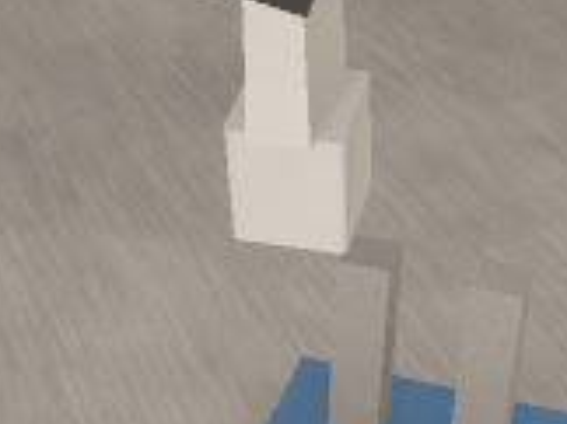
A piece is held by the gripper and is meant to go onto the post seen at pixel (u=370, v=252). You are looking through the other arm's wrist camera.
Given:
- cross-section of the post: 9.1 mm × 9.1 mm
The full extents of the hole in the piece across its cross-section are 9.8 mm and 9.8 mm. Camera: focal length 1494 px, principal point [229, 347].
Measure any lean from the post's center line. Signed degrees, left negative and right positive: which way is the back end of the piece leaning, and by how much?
-3.6°
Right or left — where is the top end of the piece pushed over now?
It is pushed over to the left.
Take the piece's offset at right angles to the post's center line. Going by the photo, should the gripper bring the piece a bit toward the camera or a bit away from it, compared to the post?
A bit away from the camera, 1.9 mm.
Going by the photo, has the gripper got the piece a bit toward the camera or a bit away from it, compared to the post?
A bit toward the camera, 1.9 mm.
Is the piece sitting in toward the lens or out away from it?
in
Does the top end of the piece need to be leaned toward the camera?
No
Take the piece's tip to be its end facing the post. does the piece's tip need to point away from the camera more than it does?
no
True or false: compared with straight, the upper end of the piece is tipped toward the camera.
True
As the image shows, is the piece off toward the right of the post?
No
